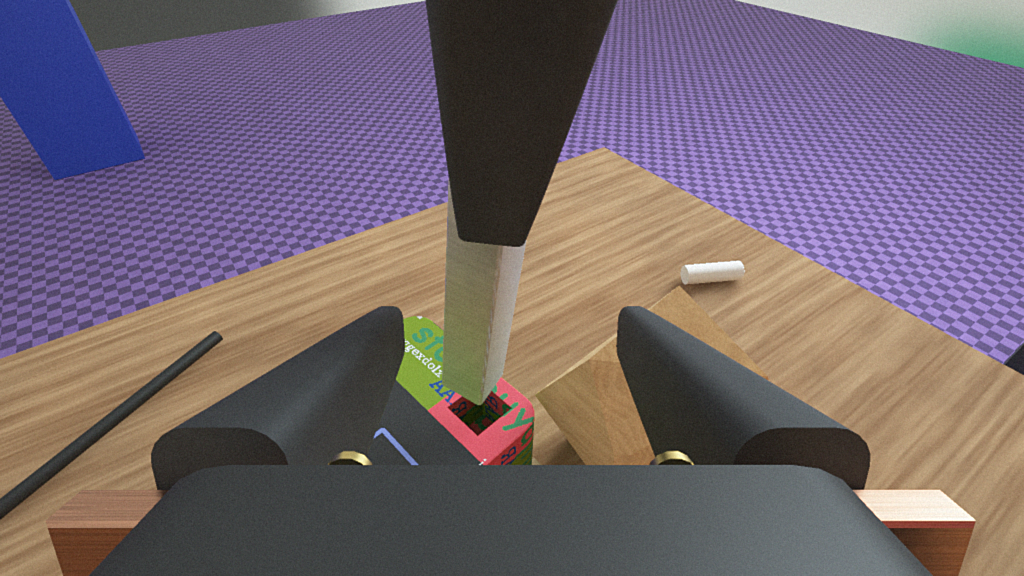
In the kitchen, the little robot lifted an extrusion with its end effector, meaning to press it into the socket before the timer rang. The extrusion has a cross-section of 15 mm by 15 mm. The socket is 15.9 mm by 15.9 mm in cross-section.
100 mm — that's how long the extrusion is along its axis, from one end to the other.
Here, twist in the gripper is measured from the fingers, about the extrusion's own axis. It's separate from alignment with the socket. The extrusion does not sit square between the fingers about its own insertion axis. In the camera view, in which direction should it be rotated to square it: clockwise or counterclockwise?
Counterclockwise

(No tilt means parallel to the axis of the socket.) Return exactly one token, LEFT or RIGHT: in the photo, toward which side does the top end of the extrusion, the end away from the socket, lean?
RIGHT

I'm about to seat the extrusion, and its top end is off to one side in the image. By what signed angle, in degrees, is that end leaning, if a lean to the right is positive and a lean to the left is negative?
5.9°

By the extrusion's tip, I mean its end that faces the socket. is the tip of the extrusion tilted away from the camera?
yes

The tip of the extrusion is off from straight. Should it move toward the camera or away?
toward

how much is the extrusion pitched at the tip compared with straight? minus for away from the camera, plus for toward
-5.3°

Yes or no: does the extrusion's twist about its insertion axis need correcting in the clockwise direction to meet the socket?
Yes

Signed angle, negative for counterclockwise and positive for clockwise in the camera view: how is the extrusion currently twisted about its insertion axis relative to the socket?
-16.7°

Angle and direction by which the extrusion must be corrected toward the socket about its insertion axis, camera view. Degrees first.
16.7° clockwise

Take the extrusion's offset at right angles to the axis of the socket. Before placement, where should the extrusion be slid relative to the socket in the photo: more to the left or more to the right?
It should be slid more to the right.

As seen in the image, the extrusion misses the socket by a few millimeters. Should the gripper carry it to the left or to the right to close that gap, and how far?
To the right, 2 mm

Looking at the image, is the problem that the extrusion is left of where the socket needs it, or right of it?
It's left of it.
